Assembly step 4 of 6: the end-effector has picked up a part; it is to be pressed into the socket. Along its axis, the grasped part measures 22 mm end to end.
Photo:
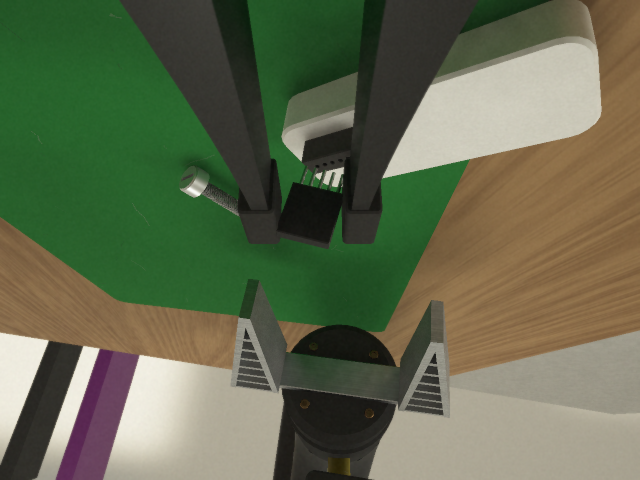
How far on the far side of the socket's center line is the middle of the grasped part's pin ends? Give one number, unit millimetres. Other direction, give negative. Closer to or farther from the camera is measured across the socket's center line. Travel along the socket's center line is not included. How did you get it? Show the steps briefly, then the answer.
Tip at (324, 170), socket at (332, 162)
Gap along the axis ≈ 4.9 mm
Pushed straight in, it lands at (327, 156)
Its miss has a component of 5.8 px toward the camera
Scale that way ≈ 2.14 px/mm
Offset = 5.8 / 2.14 = 2.7 mm
So: -2.7

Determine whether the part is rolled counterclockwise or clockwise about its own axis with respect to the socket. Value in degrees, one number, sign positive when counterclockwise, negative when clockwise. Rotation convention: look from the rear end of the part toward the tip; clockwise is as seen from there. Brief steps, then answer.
Across its tip, its midline runs from (305, 166) to (344, 175)
Matched to the socket, that would run from (308, 173) to (342, 168)
So it's rolled about 31° clockwise
So: -31
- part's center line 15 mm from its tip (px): (309, 217)
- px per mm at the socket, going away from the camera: 2.1
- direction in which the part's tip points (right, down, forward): [0.27, -0.87, 0.42]
